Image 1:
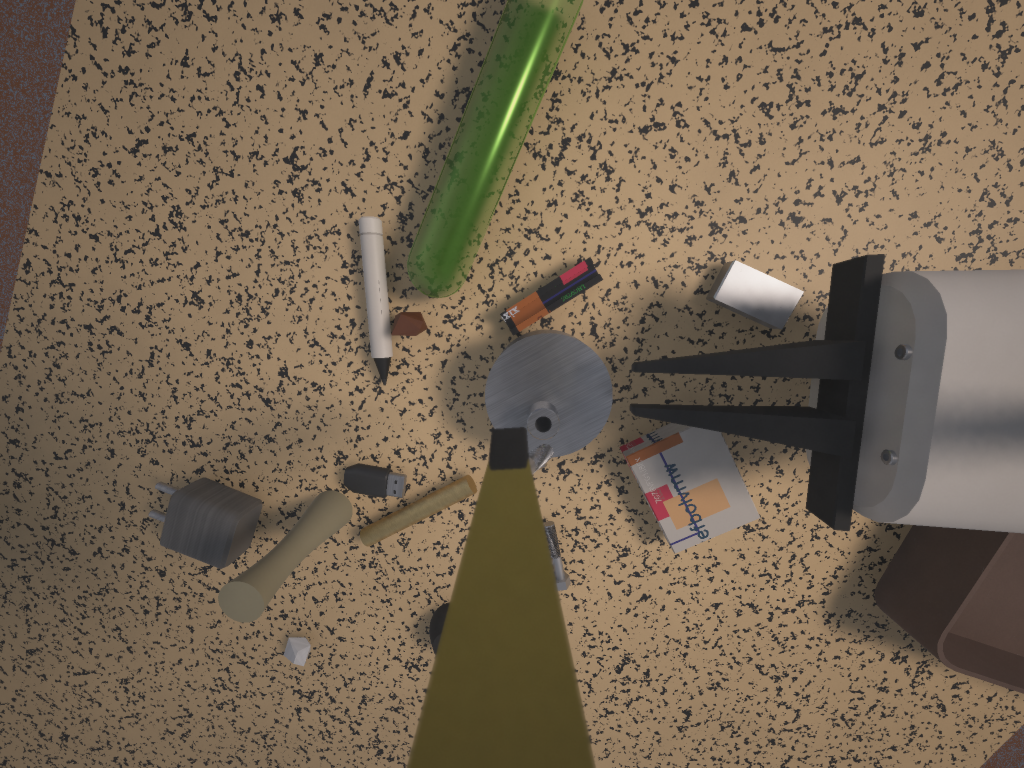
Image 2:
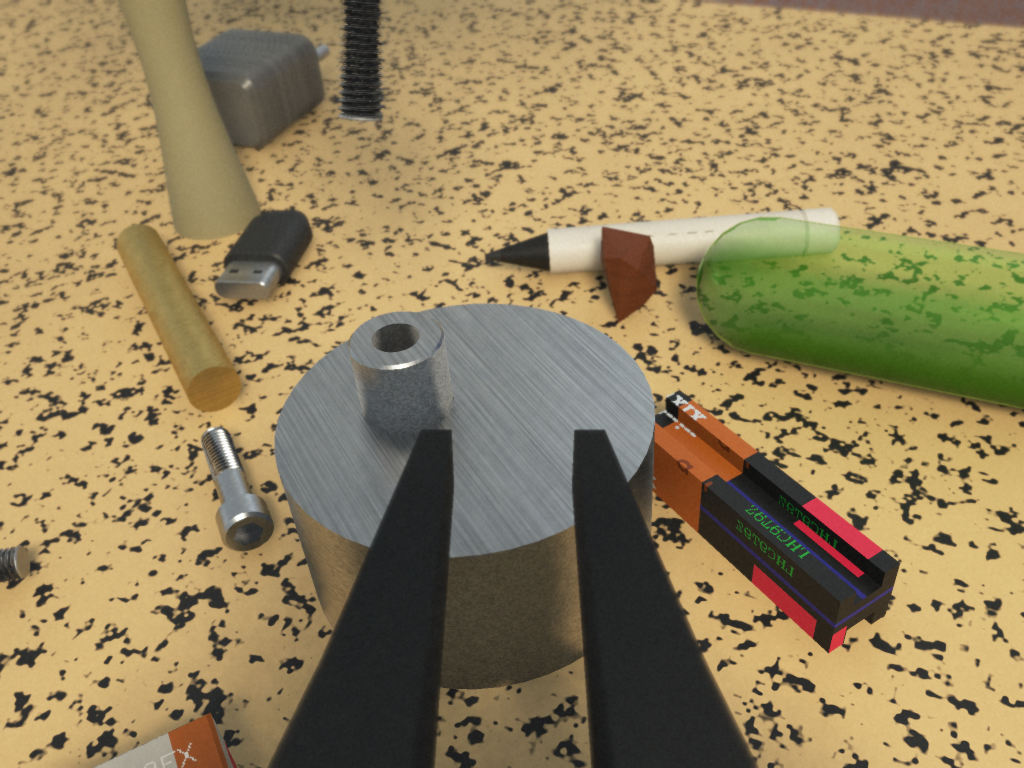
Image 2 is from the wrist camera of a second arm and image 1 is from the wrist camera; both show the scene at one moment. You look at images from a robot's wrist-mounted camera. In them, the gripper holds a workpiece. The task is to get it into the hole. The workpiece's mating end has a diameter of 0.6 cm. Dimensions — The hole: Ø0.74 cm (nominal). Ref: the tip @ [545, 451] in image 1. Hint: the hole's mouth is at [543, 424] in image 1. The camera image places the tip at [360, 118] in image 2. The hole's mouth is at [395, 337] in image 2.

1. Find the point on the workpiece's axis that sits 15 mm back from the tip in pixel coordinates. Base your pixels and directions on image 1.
[532, 461]

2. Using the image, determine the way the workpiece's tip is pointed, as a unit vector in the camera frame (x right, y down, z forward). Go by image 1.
[0.35, -0.05, 0.93]

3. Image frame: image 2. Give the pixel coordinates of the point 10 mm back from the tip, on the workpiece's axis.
[361, 35]

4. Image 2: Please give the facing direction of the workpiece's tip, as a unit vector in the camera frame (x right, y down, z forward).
[-0.07, 0.93, 0.36]

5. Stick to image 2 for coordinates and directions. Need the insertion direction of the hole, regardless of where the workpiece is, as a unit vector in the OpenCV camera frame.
[0.07, 0.77, 0.63]

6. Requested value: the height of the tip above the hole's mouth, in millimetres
34.8 mm

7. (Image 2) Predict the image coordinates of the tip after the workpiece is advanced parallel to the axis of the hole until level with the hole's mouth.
[399, 336]

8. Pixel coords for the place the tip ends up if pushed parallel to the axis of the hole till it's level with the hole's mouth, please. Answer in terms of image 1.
[542, 423]

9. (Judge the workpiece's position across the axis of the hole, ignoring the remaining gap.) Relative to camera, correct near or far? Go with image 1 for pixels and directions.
Far

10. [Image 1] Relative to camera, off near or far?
Near

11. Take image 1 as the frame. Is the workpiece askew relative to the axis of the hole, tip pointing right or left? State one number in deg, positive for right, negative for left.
17

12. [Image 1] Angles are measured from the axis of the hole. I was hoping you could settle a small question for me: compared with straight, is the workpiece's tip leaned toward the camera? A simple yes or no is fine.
No

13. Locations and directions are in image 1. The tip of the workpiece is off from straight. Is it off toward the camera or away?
away
